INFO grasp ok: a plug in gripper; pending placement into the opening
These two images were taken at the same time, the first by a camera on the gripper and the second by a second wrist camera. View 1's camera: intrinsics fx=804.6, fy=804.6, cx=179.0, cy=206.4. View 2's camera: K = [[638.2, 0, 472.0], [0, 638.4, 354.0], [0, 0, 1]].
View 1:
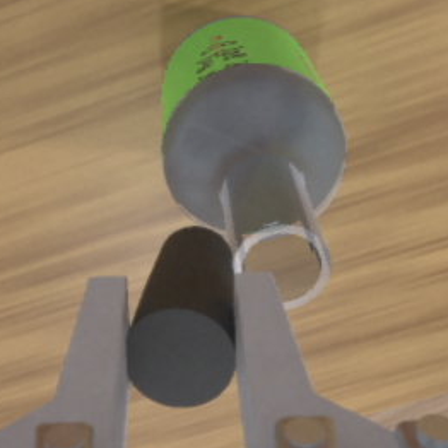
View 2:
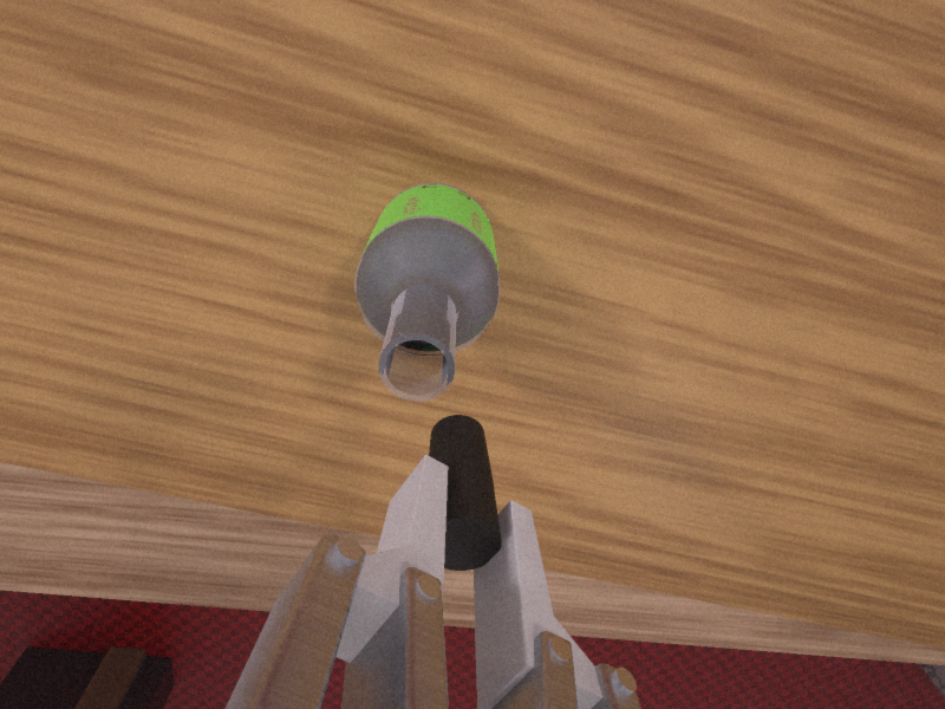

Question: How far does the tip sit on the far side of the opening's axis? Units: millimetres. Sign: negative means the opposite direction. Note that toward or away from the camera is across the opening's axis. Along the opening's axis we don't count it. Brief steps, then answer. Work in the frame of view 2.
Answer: View 2: tip at (457, 435), opening at (416, 368)
View 1: tip at (196, 260), opening at (281, 268)
Let g be the gap along the axis, d the offset away from view 2's camera, and s the offset to the right in view 2
s ≈ 12.1 mm
In view 2 it looks 16.1 mm out along the axis: 0.46 g + 0.88 d - 0.07 s = 16.1
In view 1 it looks -5.3 mm out along the axis: 0.52 g - 0.82 d + 0.22 s = -5.3
Solving: g = 8.3 mm, d = 14.9 mm
Answer: 14.9
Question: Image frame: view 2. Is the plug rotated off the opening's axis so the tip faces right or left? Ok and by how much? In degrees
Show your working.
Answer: Tip at (457, 435)
30 mm back along its center line: (461, 523)
If it were straight, that would be at (456, 510)
The difference has a component of 5.9 px right
At about 4.46 px/mm, that's 5.9 / 4.46 = 1.3 mm
Its rear end leans asin(1.3 / 30) = 2° that way, so its tip points left
Answer: 2° left
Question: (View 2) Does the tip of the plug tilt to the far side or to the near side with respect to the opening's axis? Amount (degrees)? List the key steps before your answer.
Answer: If it were straight, the plug would be seen about 33° from end-on
It's seen about 41° from end-on
Its rear end leans 41 - 33 = 8° to the far side, so its tip points to the near side
Answer: 8° to the near side
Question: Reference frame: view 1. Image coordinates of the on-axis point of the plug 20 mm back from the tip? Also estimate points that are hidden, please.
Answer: (187, 309)
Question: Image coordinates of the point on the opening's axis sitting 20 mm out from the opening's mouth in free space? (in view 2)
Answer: (411, 407)
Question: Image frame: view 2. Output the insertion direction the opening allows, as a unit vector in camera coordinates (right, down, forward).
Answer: [-0.01, -0.44, 0.90]
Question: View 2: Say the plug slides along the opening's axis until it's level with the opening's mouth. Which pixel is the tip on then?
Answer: (457, 419)
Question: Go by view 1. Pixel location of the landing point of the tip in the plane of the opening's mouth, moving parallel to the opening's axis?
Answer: (194, 239)
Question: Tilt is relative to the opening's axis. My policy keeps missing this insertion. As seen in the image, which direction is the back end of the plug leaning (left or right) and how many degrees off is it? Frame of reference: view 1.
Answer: Left, 5 degrees
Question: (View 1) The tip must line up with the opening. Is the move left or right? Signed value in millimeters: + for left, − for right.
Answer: -16.5
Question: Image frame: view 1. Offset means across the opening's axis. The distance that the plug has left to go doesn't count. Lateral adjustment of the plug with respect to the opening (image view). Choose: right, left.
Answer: Right
